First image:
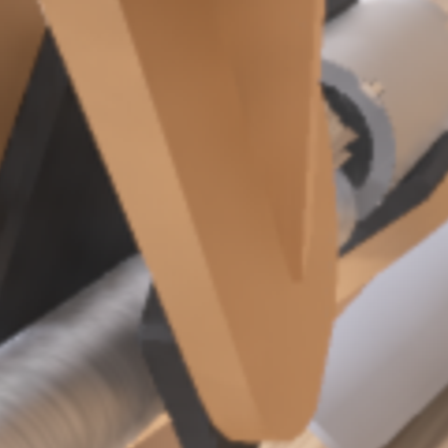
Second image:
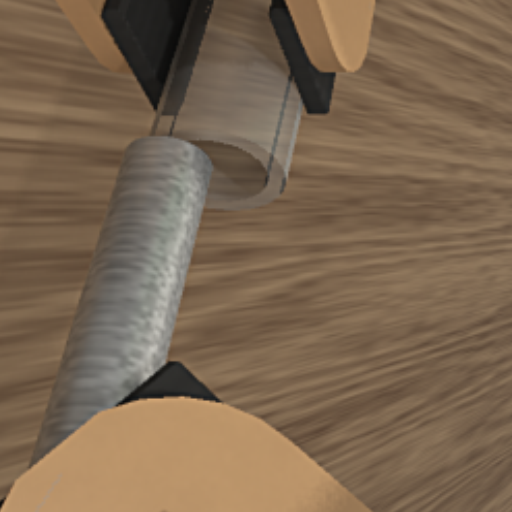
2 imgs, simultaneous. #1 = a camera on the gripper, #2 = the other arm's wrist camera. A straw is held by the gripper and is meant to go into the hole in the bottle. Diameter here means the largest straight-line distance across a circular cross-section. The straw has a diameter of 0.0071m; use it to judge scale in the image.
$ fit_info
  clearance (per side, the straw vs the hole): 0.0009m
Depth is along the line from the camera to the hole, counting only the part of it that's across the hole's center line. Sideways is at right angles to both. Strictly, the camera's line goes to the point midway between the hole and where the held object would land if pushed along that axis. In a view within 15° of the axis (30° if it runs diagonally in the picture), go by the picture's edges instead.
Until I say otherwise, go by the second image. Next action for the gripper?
Shift the straw 3.8 mm to the right and 0.8 mm further from the camera. Then guide it straight in.
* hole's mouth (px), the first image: [307, 146]
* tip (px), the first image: [304, 205]
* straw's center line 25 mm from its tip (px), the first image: [197, 291]
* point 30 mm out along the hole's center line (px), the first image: [183, 250]
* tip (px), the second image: [168, 161]
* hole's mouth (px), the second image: [215, 171]
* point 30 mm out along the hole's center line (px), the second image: [124, 507]
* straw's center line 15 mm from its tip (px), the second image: [126, 315]
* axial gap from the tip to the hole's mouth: 0.7 mm
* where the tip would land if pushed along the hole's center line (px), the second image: [170, 154]
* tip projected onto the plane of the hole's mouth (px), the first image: [306, 203]

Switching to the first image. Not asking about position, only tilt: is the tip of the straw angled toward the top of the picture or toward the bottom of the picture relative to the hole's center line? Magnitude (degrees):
1.1 deg down

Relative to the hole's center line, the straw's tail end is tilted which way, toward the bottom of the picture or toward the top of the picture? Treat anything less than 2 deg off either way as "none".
none
